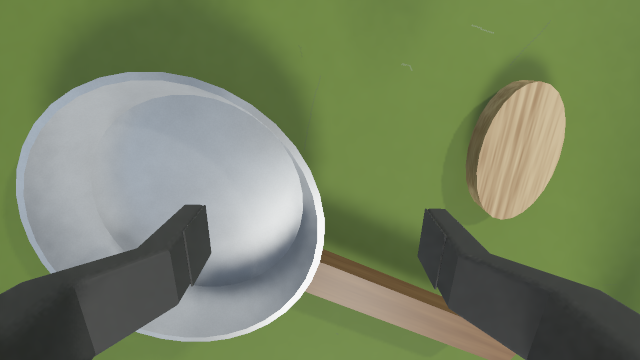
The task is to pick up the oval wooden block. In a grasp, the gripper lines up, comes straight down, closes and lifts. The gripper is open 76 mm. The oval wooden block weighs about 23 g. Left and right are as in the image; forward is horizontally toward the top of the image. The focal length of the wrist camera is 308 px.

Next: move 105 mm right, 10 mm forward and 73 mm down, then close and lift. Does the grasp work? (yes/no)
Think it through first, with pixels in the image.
Open fingertips: [434, 148] and [567, 150]
Their height above the table: 7 mm
Way in: clear.
The fingers overlap it by 7 mm from their tips.
Width at the pads: 44 mm
Once gripped, the pads press on it head-on.
Weight: about 23 g
Center of mass: [512, 152], 2 mm horizontally from the middle of where it's gripped
The pads can hold that.
Answer: yes
